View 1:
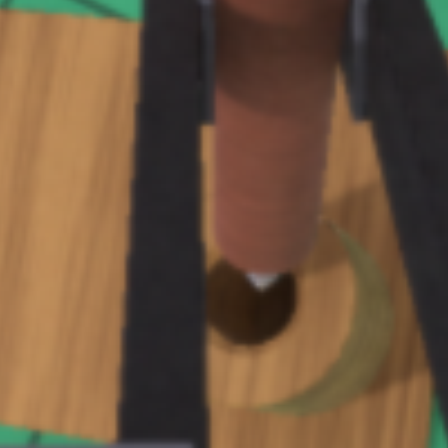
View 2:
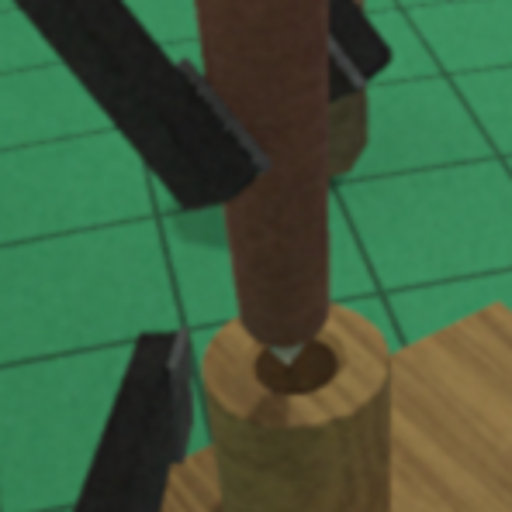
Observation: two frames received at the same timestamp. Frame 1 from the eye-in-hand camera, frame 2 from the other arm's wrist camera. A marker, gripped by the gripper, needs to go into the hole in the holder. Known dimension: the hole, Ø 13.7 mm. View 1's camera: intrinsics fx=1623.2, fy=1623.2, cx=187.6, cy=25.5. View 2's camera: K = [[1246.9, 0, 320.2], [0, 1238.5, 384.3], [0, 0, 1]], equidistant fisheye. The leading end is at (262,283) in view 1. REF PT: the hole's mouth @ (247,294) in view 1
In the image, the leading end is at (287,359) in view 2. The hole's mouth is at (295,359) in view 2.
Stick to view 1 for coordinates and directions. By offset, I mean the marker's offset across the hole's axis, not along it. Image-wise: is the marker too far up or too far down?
Too far up
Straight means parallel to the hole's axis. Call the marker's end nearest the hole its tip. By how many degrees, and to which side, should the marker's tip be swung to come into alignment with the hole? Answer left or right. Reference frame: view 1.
13 degrees, right
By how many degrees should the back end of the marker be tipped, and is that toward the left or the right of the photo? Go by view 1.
13°, toward the left.
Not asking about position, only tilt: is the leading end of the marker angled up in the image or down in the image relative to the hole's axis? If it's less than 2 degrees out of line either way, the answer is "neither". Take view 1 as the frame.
Down
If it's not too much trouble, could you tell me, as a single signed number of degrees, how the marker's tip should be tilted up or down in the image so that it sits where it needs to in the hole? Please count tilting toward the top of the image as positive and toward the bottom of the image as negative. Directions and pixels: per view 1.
+17°
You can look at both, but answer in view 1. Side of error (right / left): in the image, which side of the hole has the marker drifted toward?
Right
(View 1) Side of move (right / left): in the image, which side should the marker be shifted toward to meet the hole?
Left
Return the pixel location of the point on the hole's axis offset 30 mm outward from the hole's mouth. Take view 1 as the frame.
(191,269)
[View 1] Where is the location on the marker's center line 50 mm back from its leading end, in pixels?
(273,101)
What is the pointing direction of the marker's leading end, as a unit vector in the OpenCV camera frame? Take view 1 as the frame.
[0.01, 0.53, 0.85]
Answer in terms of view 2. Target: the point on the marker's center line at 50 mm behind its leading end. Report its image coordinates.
(274,185)
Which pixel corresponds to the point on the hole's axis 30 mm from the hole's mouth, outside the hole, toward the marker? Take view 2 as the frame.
(284,208)
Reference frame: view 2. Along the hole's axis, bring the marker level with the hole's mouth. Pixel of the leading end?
(288,370)
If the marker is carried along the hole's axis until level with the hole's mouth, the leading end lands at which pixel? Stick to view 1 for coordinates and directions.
(266,285)
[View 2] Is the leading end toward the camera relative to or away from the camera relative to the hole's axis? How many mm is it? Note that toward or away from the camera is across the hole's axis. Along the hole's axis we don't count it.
Toward, 3 mm
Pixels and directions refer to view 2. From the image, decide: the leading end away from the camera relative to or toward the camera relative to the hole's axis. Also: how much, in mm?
Toward, 3 mm
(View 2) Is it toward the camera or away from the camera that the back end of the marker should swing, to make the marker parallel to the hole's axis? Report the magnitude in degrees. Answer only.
Away, 22 degrees
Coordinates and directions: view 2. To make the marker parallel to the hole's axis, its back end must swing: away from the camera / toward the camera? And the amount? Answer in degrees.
Away, 22 degrees
